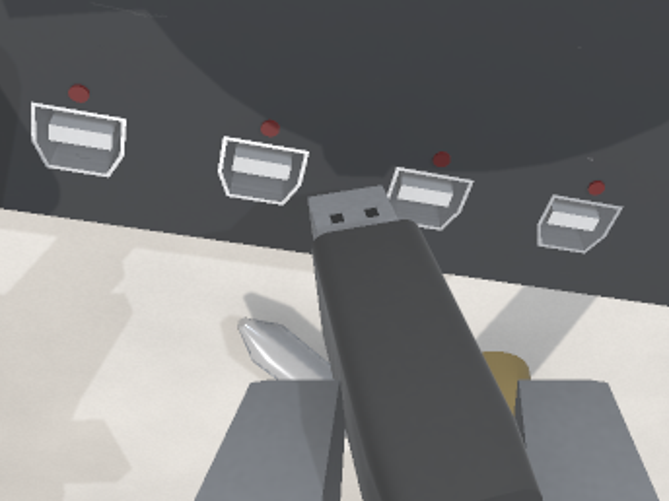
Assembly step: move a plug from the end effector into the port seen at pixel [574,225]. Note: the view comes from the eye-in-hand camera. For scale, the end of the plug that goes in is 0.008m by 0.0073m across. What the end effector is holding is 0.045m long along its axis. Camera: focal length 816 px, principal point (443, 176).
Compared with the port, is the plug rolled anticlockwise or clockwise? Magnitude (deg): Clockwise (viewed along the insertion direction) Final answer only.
16 degrees anticlockwise
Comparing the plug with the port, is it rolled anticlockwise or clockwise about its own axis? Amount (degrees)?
16 degrees anticlockwise
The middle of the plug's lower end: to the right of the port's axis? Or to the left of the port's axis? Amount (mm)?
26.0 mm left
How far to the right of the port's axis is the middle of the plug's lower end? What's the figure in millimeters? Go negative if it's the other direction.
-26.0
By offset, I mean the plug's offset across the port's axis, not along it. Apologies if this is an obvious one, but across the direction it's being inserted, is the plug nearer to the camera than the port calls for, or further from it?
nearer
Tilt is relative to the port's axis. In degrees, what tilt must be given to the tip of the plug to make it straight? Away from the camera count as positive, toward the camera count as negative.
-12°
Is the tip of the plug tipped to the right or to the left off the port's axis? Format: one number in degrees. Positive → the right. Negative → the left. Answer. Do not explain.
-13
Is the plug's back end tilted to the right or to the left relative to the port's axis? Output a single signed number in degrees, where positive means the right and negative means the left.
13
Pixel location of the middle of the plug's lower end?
(348, 219)
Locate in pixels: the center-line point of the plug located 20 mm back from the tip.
(387, 329)
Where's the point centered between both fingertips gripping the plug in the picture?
(429, 395)
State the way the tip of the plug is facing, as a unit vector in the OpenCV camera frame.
[-0.27, -0.44, 0.86]
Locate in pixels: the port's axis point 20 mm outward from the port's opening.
(611, 356)
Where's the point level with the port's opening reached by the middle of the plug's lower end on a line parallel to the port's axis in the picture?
(348, 175)
